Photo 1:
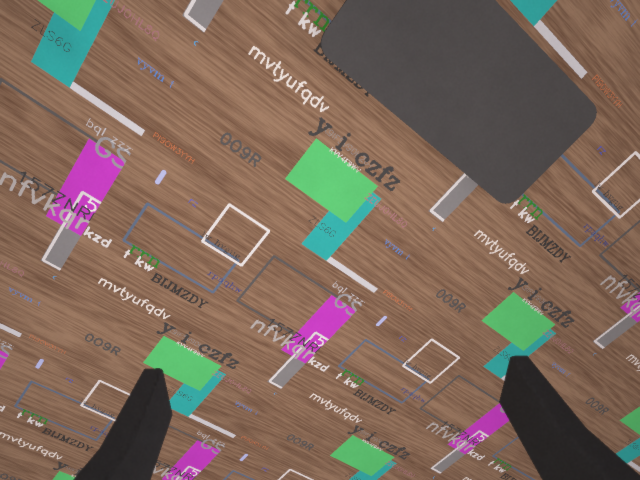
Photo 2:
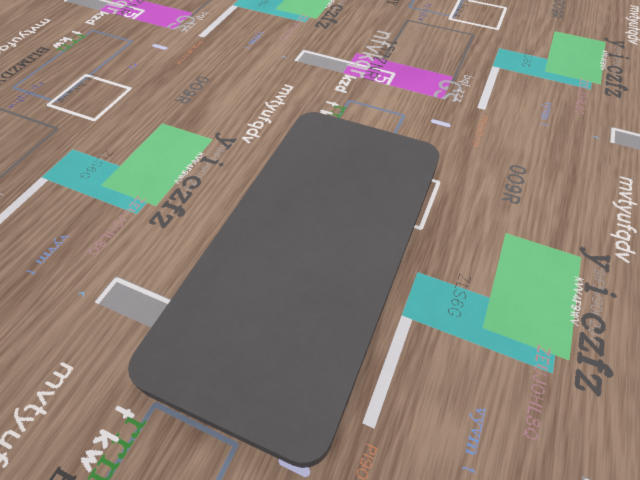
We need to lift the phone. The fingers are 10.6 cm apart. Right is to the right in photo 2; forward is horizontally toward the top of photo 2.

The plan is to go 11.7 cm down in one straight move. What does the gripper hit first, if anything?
Nothing
